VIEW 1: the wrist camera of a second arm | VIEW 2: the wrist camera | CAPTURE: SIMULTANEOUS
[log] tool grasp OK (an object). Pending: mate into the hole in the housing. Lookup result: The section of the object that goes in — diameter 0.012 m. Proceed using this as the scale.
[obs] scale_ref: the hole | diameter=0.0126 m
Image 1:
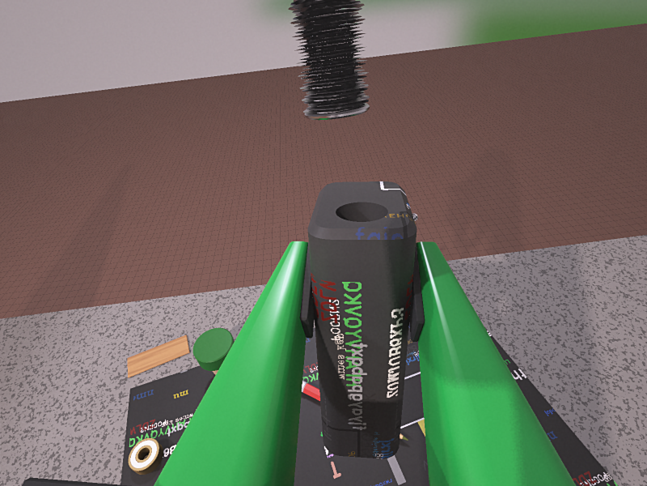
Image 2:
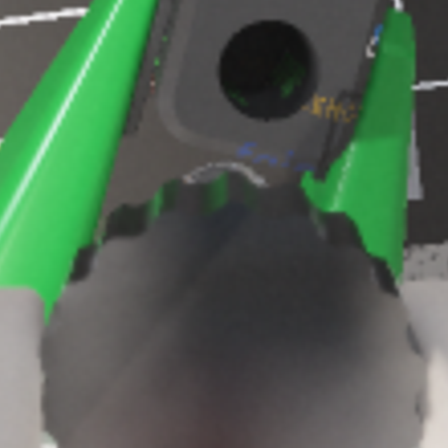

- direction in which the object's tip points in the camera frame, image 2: [0.08, -0.15, 0.99]
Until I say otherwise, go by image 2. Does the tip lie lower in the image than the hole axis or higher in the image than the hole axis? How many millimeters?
12 mm lower
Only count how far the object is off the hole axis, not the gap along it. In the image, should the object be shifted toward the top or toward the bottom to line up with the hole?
Toward the top
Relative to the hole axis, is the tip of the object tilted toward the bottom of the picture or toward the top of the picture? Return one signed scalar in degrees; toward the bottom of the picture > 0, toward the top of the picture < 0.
0
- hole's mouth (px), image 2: [269, 70]
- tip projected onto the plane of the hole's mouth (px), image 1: [340, 236]
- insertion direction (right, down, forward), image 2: [0.00, -0.14, 0.99]
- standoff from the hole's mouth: 24 mm
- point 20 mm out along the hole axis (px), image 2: [290, 95]
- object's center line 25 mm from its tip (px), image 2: [226, 275]
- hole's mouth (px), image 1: [361, 211]
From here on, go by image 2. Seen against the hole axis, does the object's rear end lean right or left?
left
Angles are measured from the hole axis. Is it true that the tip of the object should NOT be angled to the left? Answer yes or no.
no
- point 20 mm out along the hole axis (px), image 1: [361, 125]
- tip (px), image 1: [337, 113]
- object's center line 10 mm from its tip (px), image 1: [330, 49]
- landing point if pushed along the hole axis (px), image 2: [207, 169]
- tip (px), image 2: [224, 213]
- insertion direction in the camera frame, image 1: [0.05, 0.89, 0.46]
